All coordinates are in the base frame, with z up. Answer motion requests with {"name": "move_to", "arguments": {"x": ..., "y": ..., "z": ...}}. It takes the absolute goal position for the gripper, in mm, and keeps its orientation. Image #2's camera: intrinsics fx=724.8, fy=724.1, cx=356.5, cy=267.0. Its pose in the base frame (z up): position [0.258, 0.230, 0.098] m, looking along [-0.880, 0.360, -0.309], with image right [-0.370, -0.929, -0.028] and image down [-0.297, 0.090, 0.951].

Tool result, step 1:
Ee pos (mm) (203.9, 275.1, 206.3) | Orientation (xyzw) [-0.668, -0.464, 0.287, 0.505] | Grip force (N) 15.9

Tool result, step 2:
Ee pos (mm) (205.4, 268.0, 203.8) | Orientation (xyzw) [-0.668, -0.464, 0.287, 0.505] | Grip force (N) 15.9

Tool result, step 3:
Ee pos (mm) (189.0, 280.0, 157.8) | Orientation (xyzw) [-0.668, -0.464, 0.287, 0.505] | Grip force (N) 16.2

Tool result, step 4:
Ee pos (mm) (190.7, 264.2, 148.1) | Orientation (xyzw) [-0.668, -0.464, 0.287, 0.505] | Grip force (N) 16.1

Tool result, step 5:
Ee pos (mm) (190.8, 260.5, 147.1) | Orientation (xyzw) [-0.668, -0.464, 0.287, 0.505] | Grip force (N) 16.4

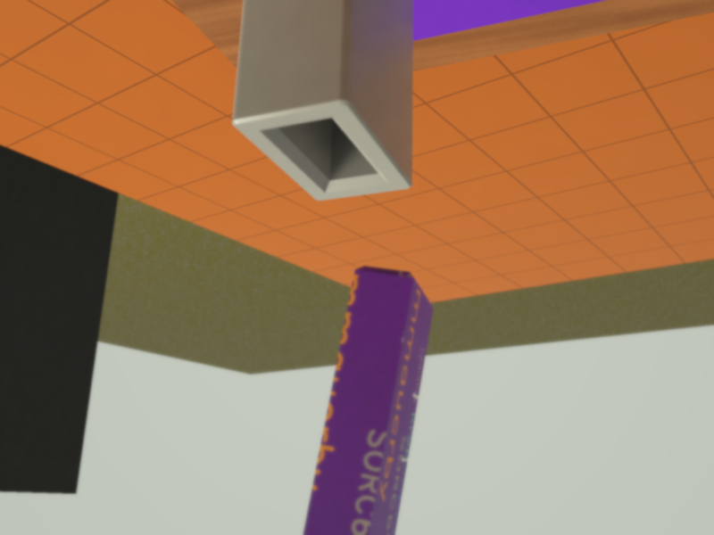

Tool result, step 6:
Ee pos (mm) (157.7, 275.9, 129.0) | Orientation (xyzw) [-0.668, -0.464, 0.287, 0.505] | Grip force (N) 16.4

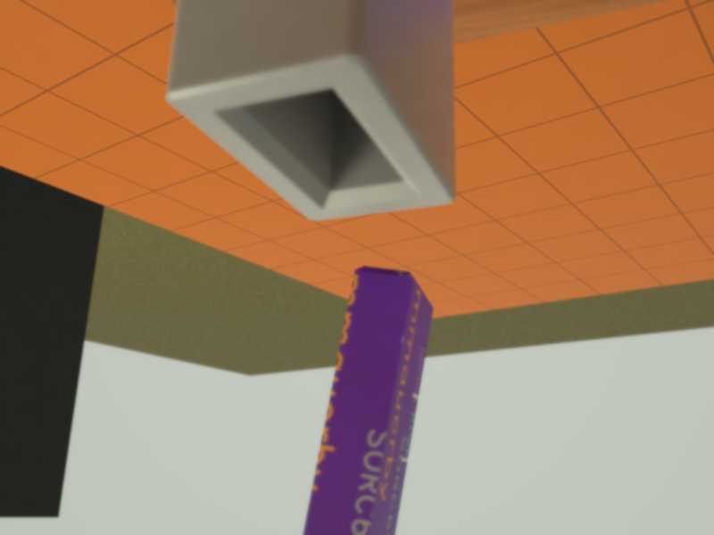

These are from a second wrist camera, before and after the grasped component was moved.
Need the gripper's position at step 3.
(189.0, 280.0, 157.8)
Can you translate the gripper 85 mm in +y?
{"name": "move_to", "arguments": {"x": 157.7, "y": 360.9, "z": 129.0}}
